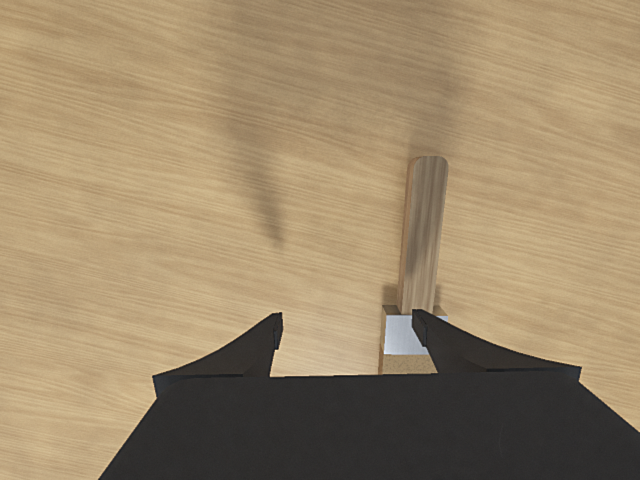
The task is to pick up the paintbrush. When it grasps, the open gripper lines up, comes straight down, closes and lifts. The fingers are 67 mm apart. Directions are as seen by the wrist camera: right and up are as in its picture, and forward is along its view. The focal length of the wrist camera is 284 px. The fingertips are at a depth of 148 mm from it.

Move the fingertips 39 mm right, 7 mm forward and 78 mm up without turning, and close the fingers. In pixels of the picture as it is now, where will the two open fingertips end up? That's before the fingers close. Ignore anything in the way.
[356, 173] and [479, 169]

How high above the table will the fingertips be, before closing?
4 mm

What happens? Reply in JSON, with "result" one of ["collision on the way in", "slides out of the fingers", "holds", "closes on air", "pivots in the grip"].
{"result": "holds"}

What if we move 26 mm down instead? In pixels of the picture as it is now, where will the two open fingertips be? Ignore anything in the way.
[283, 370] and [411, 368]

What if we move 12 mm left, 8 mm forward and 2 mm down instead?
[263, 320] and [385, 317]

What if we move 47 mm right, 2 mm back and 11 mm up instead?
[373, 300] and [504, 297]

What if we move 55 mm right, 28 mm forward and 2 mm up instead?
[377, 305] and [486, 302]

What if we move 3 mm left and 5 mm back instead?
[275, 323] and [408, 320]
